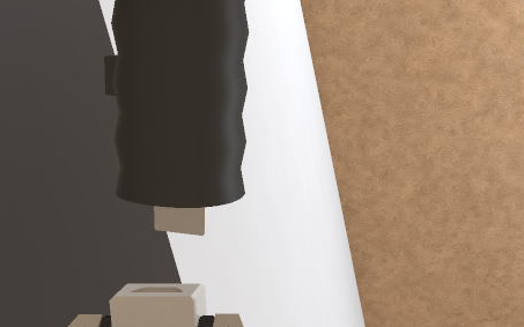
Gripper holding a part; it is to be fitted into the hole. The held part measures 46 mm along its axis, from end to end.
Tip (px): [181, 231]
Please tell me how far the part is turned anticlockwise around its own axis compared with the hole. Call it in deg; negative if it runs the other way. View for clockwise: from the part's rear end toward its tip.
-8
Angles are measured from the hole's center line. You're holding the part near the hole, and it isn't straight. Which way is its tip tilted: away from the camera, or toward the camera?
away
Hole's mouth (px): [158, 289]
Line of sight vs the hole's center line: 72 degrees
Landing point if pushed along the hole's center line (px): [186, 299]
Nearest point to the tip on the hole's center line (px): [152, 224]
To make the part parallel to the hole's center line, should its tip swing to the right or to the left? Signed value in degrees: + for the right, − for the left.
4
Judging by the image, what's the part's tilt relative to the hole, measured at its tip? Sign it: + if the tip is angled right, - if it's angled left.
-4°
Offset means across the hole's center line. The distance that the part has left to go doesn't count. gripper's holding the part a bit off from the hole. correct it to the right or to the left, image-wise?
to the left
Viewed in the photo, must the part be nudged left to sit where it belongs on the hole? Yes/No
Yes
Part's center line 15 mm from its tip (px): [181, 104]
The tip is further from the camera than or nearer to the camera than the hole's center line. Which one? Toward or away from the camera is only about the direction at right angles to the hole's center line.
Nearer
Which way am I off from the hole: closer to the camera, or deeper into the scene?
Closer to the camera.
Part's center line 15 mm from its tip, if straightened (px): [172, 103]
